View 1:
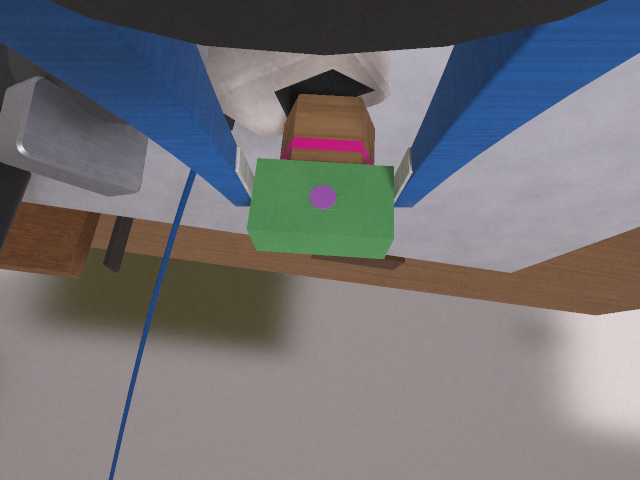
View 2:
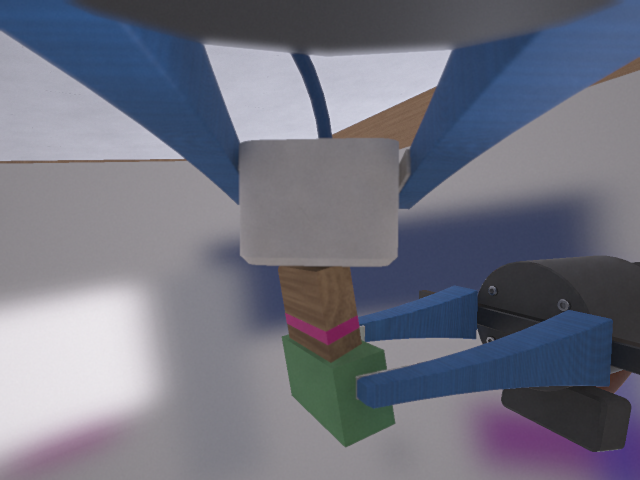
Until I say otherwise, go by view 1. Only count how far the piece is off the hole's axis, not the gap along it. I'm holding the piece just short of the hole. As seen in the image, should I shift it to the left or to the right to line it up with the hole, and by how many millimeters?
To the left, 5 mm
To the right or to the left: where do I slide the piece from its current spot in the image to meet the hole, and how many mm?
To the left, 5 mm
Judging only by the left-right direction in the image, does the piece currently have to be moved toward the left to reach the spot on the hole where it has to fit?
Yes
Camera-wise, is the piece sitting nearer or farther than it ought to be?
farther
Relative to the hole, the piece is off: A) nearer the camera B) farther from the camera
B
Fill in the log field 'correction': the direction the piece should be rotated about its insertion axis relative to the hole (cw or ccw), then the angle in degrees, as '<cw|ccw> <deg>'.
ccw 31
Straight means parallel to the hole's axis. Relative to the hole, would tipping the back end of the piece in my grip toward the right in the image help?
Yes
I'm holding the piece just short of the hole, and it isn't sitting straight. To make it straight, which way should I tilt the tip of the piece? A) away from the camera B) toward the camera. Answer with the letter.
B
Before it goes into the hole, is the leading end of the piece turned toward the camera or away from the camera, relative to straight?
away
